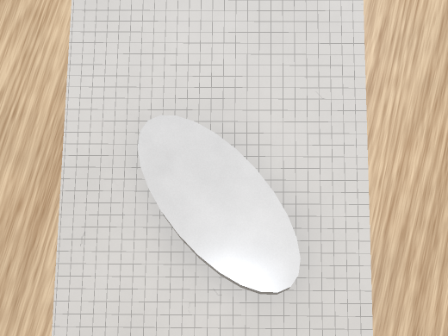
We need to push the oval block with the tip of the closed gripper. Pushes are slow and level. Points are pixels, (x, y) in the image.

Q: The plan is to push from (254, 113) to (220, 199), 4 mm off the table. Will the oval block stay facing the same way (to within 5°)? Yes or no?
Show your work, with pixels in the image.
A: In the image, it goes mostly down.
The center of mass is at (218, 204).
The push's line passes through the center of mass.
Pushing down, through the center of mass, slides it with almost no turn.
Answer: Yes
